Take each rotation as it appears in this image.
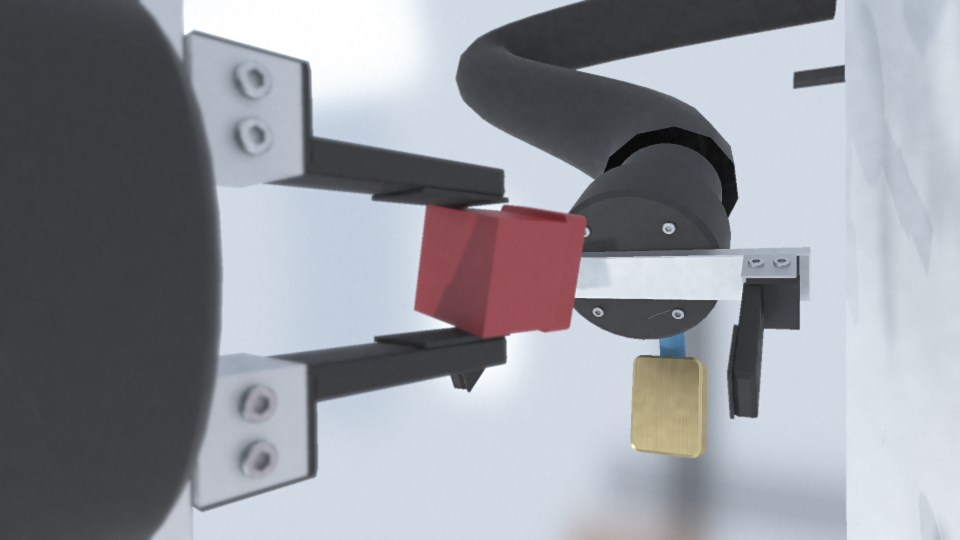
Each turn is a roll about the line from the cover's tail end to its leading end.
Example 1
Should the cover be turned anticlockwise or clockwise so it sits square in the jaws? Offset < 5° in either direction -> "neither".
Anticlockwise
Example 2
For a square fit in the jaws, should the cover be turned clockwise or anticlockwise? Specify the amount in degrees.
Anticlockwise, 11.8°
